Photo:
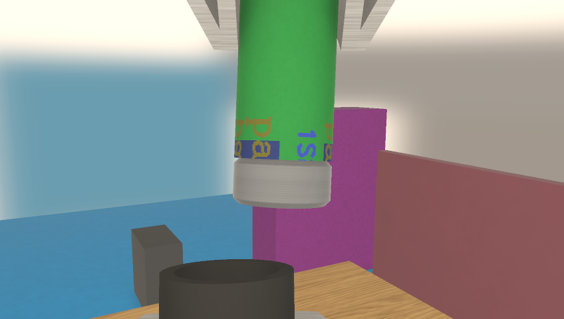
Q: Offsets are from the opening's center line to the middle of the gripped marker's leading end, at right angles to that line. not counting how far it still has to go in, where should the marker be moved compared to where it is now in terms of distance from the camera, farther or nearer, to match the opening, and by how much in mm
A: nearer, 2.6 mm
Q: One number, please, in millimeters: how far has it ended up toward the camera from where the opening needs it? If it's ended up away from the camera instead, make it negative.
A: -2.6 mm
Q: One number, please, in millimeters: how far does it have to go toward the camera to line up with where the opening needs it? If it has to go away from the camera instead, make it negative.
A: +2.6 mm
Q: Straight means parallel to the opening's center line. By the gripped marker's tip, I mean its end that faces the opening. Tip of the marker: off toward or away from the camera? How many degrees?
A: Away, 5°
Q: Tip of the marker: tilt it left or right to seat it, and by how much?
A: Right by 3°
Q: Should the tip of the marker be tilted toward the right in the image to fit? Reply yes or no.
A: yes
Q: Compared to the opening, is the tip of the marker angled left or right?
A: Left.
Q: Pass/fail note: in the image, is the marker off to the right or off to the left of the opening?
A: Off to the right
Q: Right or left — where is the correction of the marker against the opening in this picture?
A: Left
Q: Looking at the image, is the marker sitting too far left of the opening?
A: No
